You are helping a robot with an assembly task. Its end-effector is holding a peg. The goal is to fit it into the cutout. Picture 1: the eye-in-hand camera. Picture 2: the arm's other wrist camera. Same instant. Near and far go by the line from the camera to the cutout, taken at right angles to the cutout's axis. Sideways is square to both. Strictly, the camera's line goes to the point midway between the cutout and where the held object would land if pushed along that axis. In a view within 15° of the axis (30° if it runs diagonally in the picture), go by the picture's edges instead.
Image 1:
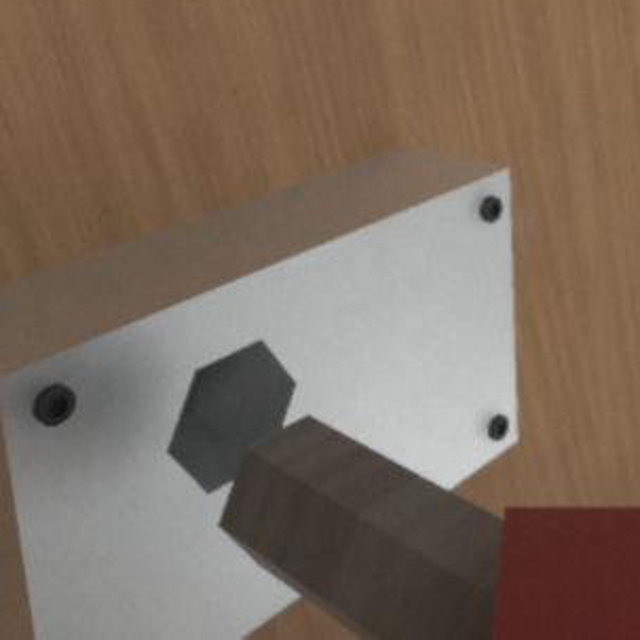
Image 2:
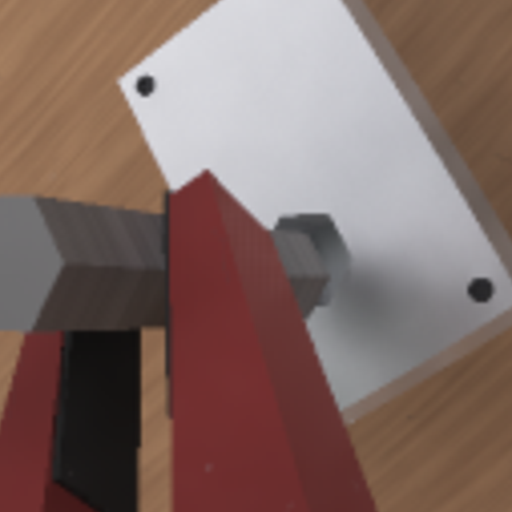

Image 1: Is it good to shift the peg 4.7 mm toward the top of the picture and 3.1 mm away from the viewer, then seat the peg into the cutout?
Yes. It's already straight, so go ahead.
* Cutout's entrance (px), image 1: [235, 415]
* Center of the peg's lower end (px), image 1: [282, 488]
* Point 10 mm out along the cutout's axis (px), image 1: [284, 441]
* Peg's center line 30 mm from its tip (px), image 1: [464, 602]
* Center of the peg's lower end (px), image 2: [284, 277]
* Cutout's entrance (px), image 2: [303, 260]
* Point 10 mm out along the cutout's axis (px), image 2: [281, 256]
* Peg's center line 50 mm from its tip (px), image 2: [132, 271]
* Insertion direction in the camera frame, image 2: [0.55, 0.22, 0.81]
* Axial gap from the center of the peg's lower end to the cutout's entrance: 16.4 mm
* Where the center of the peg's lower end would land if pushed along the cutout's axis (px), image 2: [320, 282]
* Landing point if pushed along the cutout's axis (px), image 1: [199, 441]
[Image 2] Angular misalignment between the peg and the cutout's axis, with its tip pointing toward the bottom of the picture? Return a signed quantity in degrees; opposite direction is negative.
-2.1
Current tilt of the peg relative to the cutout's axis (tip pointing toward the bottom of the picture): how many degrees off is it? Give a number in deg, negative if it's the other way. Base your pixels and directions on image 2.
-2.1
